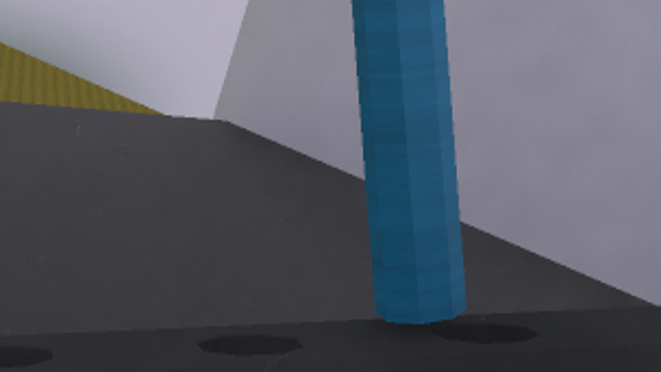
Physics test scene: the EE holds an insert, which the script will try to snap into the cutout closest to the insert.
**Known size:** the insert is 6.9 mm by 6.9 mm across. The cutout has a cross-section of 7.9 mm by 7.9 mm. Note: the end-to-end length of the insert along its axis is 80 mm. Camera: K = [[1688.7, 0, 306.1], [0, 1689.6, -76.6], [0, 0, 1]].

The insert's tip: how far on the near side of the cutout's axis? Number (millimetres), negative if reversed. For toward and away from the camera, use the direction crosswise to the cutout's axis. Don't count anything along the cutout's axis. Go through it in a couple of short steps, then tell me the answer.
Leading end at [420, 310], cutout at [485, 332]
Gap along the axis ≈ 1.3 mm
Pushed straight in, it lands at [420, 327]
Its miss has a component of 4.6 px to the far side
Scale that way ≈ 2.35 px/mm
Offset = 4.6 / 2.35 = 2.0 mm
=> -2.0
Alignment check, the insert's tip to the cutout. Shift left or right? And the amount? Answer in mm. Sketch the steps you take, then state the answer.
Leading end at [420, 310], cutout at [485, 332]
Gap along the axis ≈ 1.3 mm
Pushed straight in, it lands at [420, 327]
Its miss has a component of 64.9 px left
Scale that way ≈ 12.43 px/mm
Offset = 64.9 / 12.43 = 5.2 mm
=> right, 5.2 mm
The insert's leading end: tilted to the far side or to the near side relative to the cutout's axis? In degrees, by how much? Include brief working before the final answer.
If it were straight, the insert would be seen about 80° from end-on
It's seen about 74° from end-on
Its back end leans 80 - 74 = 6° to the near side, so its leading end points to the far side
=> far side, 6 deg
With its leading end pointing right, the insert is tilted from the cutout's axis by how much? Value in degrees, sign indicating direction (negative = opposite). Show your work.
Leading end at [420, 310]
20 mm back along its center line: [402, 67]
If it were straight, that would be at [419, 64]
The difference has a component of 16.4 px left
At about 12.29 px/mm, that's 16.4 / 12.29 = 1.3 mm
Its back end leans asin(1.3 / 20) = 4° that way, so its leading end points right
=> +4
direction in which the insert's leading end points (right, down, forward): [0.08, 1.00, 0.06]
